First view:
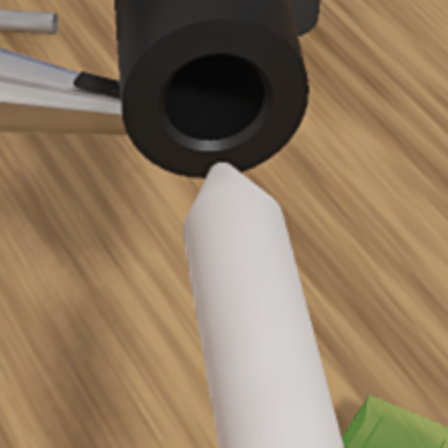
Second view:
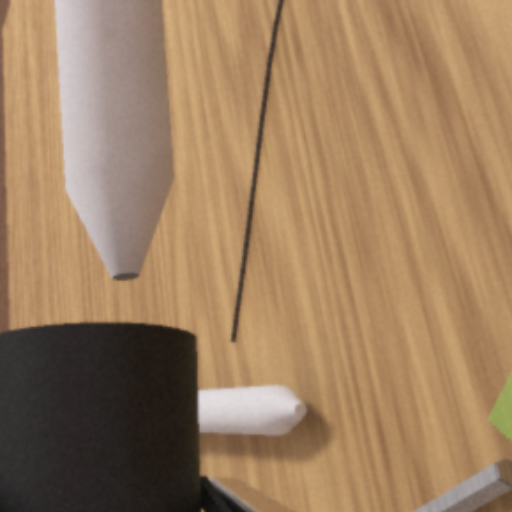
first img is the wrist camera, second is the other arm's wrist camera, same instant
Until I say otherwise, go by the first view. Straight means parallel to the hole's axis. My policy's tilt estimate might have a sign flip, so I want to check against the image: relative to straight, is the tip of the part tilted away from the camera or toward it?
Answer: The tip is tilted away from the camera.
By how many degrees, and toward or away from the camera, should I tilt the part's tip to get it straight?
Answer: 2 degrees, toward the camera.
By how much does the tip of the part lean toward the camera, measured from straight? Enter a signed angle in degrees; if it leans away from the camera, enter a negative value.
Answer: -2°
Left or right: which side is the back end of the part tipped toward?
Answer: Right
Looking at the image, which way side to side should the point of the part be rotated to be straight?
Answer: Right
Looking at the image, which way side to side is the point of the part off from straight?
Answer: Left
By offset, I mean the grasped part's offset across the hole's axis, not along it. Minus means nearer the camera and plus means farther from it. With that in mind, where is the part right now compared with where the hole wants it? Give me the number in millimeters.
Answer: +7.1 mm
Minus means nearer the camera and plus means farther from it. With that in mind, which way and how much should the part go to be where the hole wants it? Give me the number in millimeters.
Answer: -7.1 mm
